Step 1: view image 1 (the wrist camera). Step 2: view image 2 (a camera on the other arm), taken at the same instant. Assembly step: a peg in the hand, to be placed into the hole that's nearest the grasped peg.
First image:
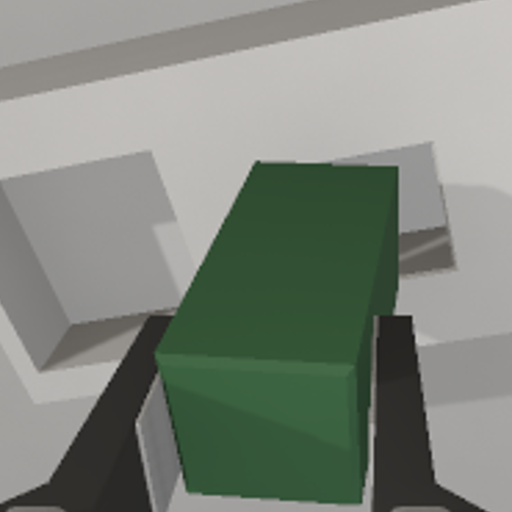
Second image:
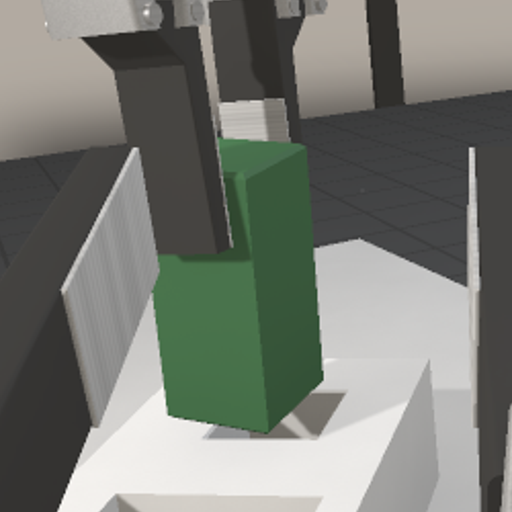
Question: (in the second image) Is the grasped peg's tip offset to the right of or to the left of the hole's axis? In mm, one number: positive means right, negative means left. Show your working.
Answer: Tip at [248, 401], hole at [277, 413]
Gap along the axis ≈ 7.5 mm
Pushed straight in, it lands at [251, 427]
Its miss has a component of 27.8 px left
Scale that way ≈ 3.86 px/mm
Offset = 27.8 / 3.86 = 7.2 mm
Answer: -7.2

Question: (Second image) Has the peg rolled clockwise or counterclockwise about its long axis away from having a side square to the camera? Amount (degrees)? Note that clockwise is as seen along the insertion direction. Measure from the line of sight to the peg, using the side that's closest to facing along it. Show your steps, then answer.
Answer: Across its tip, its midline runs from [204, 393] to [293, 408]
Square to the camera, that would run from [195, 408] to [299, 394]
So it's rolled about 33° clockwise
Answer: 33 degrees clockwise

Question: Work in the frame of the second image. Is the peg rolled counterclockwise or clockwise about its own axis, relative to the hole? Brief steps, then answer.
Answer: Across its tip, its midline runs from [204, 393] to [293, 408]
Matched to the hole, that would run from [199, 398] to [297, 403]
So it's rolled about 12° clockwise
Answer: clockwise

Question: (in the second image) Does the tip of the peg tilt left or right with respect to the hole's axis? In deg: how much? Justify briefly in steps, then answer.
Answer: Tip at [248, 401]
50 mm back along its center line: [230, 218]
If it were straight, that would be at [224, 214]
The difference has a component of 4.8 px right
At about 4.14 px/mm, that's 4.8 / 4.14 = 1.2 mm
Its rear end leans asin(1.2 / 50) = 1° that way, so its tip points left
Answer: 1 degree left

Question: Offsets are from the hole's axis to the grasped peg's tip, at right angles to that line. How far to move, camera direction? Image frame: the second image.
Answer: 6.6 mm away from the camera.

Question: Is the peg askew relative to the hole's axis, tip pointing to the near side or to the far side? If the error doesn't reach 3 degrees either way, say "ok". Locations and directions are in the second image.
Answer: far side

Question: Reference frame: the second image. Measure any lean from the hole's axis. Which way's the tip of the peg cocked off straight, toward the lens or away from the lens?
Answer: Away
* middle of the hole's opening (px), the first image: [377, 221]
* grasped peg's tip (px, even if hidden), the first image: [330, 224]
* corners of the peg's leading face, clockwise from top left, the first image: [263, 164], [392, 169], [393, 281], [275, 275]
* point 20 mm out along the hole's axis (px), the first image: [371, 263]
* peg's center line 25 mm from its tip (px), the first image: [310, 289]
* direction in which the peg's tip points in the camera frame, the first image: [0.10, -0.62, 0.78]
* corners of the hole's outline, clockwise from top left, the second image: [244, 391], [345, 391], [315, 438], [204, 437]
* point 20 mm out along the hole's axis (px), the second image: [269, 343]
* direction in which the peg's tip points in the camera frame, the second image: [0.03, 0.95, 0.32]
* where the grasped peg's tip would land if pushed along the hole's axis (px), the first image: [334, 210]

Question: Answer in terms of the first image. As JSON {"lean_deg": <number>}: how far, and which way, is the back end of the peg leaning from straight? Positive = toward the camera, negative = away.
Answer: {"lean_deg": -4}

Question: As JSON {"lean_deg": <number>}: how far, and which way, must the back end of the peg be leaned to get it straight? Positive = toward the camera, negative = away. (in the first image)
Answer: {"lean_deg": 4}
